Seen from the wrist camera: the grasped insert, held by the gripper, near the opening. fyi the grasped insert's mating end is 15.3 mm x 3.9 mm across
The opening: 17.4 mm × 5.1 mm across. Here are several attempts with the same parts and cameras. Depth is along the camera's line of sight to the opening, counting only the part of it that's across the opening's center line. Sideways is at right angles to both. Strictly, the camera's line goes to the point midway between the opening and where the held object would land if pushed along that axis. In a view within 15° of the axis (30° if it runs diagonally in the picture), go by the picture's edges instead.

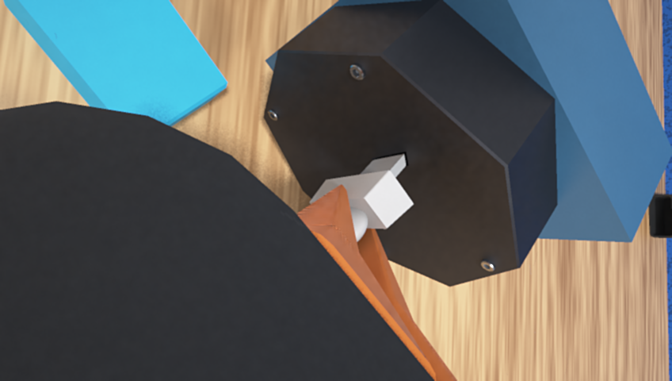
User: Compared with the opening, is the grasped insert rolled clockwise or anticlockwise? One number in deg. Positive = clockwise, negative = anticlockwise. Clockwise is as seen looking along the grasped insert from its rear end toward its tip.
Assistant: 0

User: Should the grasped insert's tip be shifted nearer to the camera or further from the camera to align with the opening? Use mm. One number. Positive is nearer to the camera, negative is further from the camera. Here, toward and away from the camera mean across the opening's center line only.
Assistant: 0.0

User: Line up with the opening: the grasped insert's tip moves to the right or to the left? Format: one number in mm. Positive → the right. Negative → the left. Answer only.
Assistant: 0.0

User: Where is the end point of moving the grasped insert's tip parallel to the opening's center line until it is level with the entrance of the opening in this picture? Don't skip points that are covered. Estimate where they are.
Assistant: [392, 161]

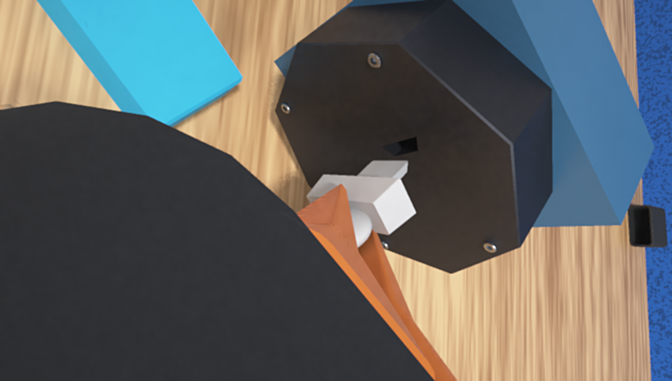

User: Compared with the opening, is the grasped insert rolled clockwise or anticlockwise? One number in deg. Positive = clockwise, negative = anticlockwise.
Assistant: 10

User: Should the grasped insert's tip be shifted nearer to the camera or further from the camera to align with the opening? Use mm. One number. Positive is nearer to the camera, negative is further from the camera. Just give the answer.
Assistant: -3.7

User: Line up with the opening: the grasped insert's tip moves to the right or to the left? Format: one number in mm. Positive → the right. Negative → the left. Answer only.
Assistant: -1.7

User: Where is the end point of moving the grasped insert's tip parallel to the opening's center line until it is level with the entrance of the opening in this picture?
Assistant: [410, 145]

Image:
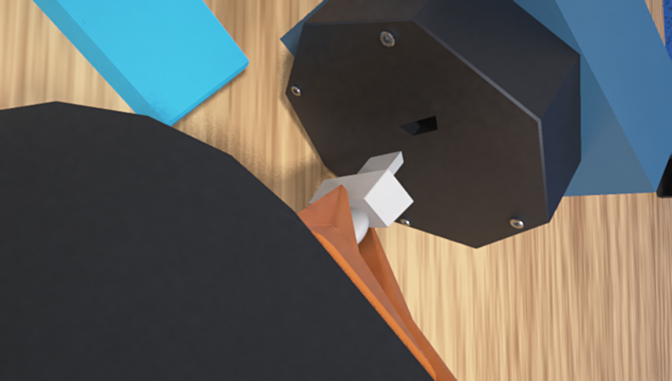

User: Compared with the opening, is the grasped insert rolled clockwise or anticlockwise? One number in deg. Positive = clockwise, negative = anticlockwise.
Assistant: 0

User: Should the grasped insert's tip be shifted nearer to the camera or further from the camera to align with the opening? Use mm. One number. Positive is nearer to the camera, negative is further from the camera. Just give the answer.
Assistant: 2.5

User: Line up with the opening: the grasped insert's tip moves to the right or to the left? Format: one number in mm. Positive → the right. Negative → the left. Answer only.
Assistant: 1.7

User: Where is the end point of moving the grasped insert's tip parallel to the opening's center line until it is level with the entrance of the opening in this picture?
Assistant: [413, 127]

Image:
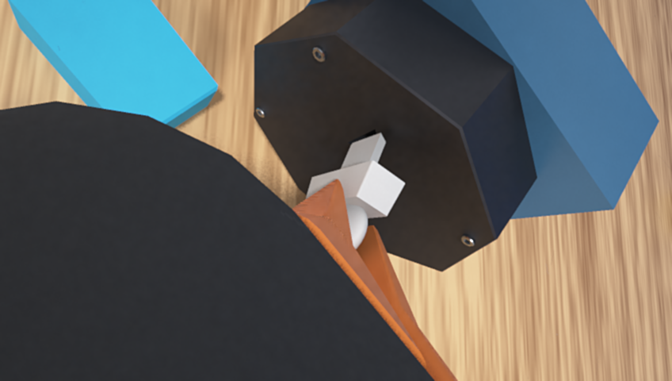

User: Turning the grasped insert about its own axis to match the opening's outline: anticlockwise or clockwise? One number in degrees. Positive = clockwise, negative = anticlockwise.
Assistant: -5

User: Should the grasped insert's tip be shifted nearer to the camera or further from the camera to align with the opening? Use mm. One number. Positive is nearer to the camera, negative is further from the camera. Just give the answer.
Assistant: -6.9

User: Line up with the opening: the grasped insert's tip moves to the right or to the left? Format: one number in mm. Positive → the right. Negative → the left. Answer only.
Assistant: -1.0

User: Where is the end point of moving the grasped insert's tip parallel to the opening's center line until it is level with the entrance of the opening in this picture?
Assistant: [376, 135]

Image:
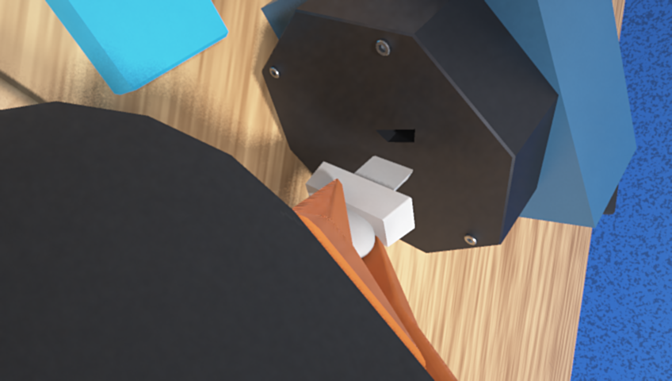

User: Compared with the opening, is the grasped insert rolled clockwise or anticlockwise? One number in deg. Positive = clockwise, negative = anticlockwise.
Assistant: 18

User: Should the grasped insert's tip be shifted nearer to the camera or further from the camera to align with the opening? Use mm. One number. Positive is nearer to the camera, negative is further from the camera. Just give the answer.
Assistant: 1.0

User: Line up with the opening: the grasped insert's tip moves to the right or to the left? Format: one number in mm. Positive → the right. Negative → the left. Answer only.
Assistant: -5.9

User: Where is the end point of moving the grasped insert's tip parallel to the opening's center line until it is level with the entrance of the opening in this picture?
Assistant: [409, 149]

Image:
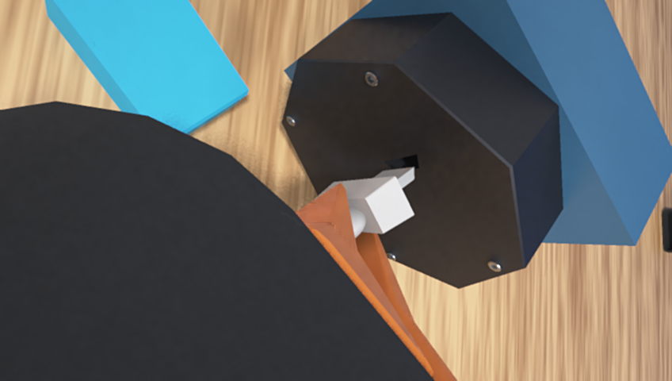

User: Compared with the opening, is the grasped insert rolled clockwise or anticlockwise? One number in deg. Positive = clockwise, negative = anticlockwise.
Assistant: 2

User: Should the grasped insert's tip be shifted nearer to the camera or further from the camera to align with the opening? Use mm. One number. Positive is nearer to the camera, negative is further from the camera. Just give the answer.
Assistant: -4.6

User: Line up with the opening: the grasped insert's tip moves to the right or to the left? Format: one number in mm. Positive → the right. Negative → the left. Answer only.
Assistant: -1.6

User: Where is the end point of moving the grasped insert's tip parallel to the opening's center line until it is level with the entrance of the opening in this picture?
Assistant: [412, 161]

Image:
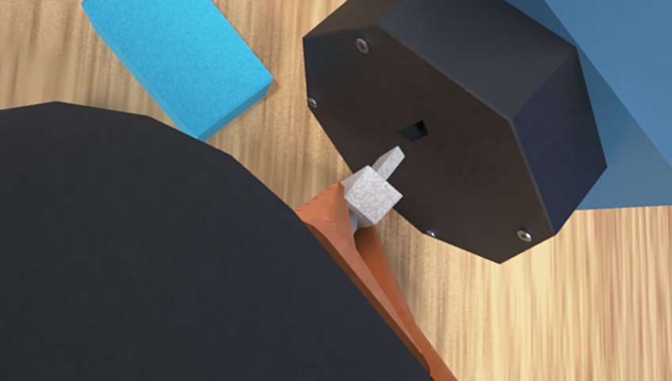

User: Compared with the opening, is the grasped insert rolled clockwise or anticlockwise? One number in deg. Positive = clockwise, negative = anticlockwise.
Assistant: -5

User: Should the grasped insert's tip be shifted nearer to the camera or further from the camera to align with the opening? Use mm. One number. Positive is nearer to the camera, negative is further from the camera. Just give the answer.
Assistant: -2.1

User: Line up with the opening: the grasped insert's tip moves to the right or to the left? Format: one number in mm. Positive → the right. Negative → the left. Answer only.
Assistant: -0.3

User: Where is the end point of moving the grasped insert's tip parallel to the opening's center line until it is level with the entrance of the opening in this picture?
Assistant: [417, 130]

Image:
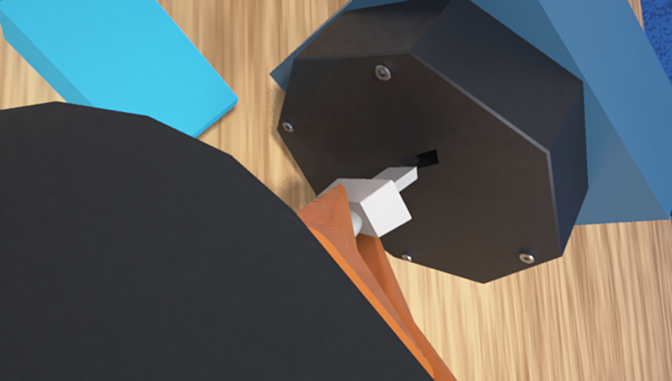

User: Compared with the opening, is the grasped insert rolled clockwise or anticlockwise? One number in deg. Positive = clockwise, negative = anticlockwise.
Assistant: 2

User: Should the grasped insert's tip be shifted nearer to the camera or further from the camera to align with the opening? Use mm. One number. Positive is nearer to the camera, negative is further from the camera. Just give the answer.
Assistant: 2.5

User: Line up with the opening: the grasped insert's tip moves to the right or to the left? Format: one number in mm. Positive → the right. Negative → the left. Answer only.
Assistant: 2.0

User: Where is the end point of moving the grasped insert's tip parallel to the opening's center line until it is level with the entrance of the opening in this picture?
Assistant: [412, 161]
